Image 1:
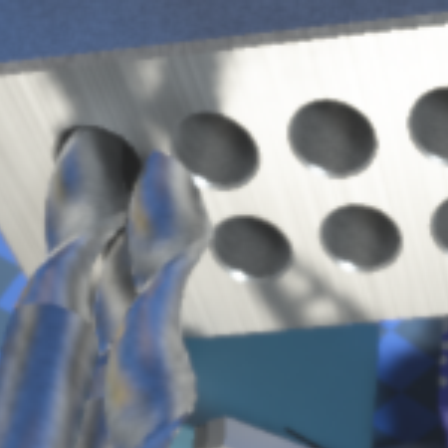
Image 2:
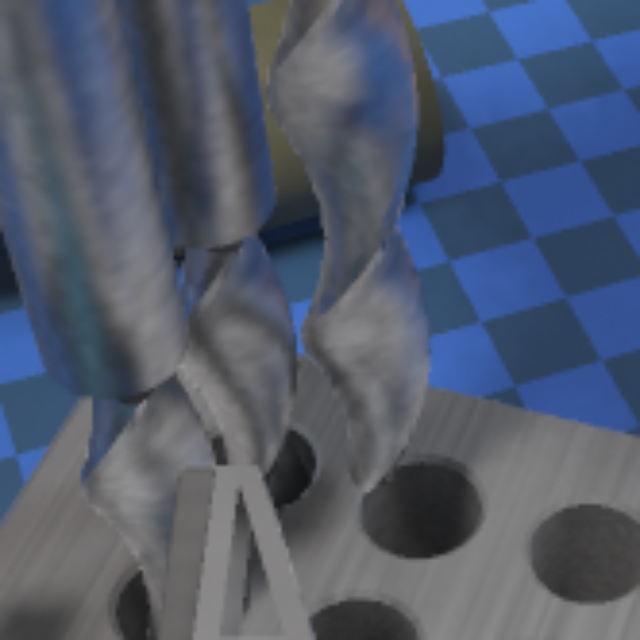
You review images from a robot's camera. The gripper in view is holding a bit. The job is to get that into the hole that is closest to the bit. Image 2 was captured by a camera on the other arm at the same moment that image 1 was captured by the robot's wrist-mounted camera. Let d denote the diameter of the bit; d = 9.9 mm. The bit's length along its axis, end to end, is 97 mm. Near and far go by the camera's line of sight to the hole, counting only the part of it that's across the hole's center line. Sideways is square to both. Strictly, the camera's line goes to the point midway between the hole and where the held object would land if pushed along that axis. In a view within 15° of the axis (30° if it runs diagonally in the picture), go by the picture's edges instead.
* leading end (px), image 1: (176, 182)
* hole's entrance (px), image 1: (214, 152)
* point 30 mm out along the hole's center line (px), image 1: (181, 324)
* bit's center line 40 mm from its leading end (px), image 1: (144, 444)
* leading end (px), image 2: (375, 443)
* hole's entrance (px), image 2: (420, 505)
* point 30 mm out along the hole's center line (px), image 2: (400, 247)
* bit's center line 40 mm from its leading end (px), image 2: (340, 80)
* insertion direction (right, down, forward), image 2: [-0.05, 0.64, 0.77]
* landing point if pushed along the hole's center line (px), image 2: (380, 489)
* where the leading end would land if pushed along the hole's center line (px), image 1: (183, 151)

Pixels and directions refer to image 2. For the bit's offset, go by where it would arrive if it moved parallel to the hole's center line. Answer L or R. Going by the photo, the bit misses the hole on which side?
L

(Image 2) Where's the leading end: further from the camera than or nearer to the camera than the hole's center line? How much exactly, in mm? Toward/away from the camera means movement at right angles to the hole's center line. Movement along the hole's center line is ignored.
further, 2.1 mm

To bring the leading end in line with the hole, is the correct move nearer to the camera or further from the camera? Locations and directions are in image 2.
nearer

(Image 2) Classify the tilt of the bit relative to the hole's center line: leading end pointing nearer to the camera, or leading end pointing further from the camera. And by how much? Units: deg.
further, 4°

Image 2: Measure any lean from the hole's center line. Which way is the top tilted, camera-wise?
Toward the camera.

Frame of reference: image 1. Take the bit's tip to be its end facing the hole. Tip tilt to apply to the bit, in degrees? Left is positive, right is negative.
-3°
